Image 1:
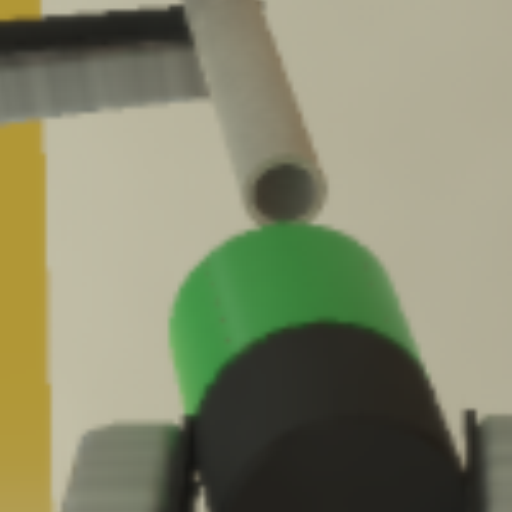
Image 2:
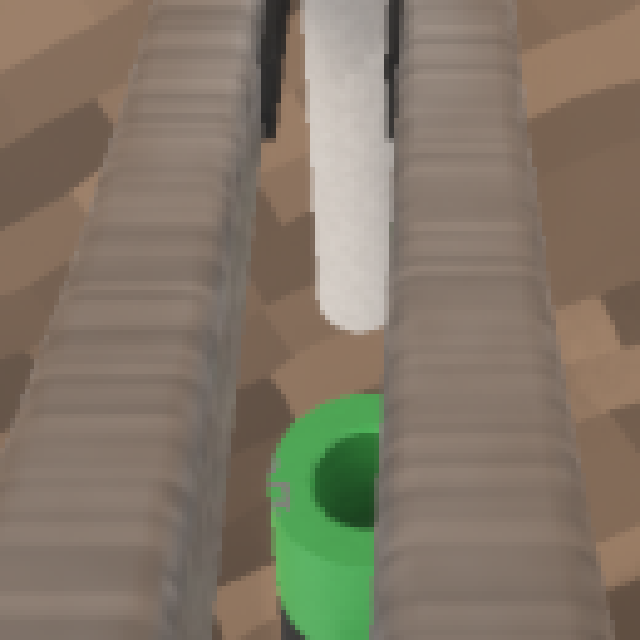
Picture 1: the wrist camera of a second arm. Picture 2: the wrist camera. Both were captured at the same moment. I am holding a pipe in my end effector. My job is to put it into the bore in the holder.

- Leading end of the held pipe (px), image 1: [284, 193]
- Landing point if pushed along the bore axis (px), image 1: [327, 320]
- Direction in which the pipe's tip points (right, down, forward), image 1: [0.22, 0.46, -0.86]
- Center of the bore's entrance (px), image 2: [367, 477]
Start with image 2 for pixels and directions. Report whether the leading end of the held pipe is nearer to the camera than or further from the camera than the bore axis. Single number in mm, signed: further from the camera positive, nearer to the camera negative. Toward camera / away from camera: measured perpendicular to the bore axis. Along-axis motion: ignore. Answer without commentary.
2.8
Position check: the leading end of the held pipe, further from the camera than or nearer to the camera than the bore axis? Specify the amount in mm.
Further, 2.8 mm
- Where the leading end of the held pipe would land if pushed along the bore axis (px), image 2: [366, 445]
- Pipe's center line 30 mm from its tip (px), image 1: [229, 29]
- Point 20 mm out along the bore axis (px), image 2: [361, 317]
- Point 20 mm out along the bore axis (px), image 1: [242, 189]
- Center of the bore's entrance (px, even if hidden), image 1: [284, 325]
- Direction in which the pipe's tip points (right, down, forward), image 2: [-0.02, 0.76, 0.65]
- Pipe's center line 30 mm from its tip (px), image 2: [350, 9]
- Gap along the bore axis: 18.6 mm
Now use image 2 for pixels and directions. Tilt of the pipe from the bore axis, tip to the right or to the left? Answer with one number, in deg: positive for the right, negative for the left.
0
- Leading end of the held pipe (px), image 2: [361, 296]
